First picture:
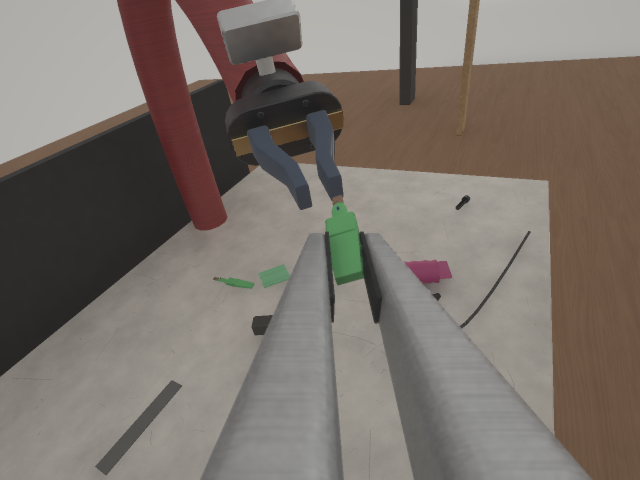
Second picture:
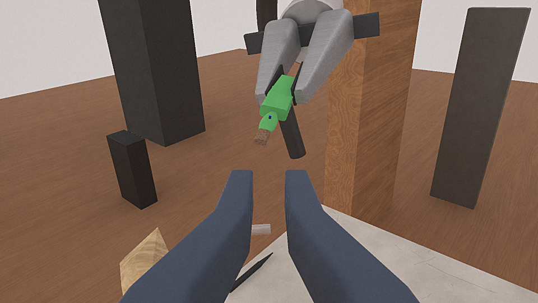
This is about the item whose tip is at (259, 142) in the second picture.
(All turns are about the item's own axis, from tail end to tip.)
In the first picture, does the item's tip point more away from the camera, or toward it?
away

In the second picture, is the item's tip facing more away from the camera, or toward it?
toward

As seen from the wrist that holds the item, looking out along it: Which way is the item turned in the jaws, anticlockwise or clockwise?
anticlockwise

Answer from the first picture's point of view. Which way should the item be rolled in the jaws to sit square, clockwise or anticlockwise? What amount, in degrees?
clockwise, 20°
